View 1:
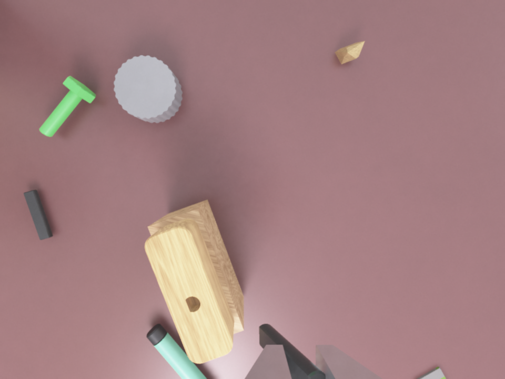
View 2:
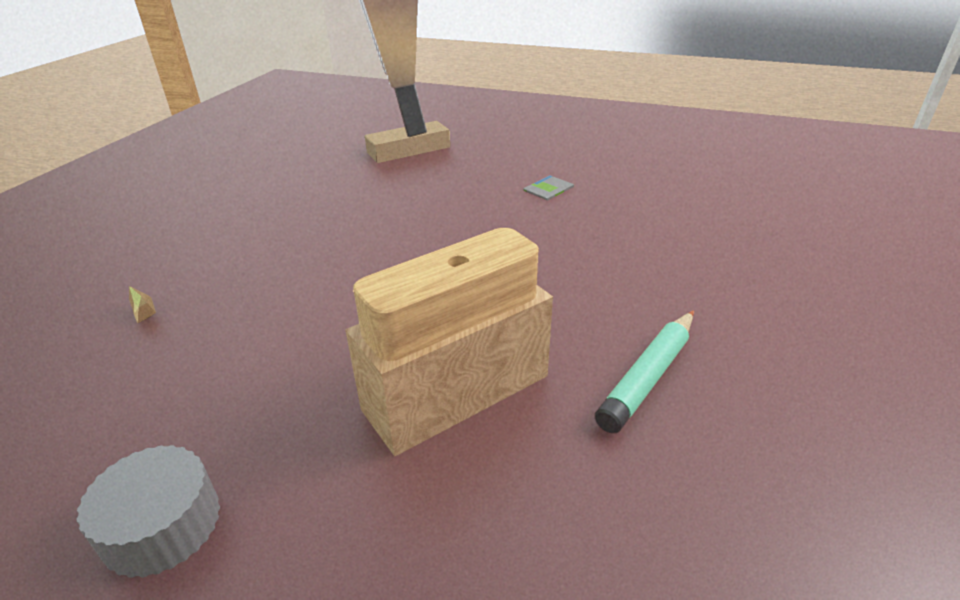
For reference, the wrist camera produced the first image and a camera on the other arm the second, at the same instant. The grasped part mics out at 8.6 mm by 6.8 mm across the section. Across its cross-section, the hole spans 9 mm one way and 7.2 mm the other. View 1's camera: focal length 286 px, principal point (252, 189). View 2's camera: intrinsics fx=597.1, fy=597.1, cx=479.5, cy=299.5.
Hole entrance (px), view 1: (192, 304)
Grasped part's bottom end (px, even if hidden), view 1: (264, 334)
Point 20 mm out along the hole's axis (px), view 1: (184, 324)
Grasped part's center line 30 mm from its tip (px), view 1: (302, 372)
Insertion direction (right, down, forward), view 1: [-0.03, -0.08, 1.00]
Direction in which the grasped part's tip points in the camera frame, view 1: [-0.36, 0.06, 0.93]
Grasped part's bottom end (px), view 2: (417, 135)
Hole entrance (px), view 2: (458, 261)
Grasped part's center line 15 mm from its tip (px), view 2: (407, 98)
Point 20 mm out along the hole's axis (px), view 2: (456, 218)
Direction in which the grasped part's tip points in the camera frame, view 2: [0.24, 0.92, 0.32]
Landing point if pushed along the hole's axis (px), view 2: (424, 221)
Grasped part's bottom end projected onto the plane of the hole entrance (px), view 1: (259, 290)
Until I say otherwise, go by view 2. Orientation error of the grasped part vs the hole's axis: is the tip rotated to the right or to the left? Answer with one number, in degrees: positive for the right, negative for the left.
11.3
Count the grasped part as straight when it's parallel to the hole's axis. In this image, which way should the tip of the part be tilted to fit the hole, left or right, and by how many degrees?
Left, 11.3 degrees
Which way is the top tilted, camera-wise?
Away from the camera.
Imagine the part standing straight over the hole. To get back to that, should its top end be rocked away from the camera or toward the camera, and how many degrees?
Toward the camera, 18.2 degrees.
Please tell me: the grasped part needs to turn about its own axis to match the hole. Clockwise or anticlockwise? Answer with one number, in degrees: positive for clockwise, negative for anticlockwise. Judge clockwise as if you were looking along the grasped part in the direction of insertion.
-19.7
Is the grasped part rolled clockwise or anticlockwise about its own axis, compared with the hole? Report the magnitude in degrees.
Clockwise, 19.7°
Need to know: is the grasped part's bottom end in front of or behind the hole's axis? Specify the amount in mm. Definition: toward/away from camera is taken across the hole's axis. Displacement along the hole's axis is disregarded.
Behind, 35.0 mm
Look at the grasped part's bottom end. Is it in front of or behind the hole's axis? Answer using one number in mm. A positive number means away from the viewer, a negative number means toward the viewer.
35.0
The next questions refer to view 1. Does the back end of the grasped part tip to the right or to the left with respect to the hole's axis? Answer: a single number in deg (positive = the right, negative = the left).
18.2
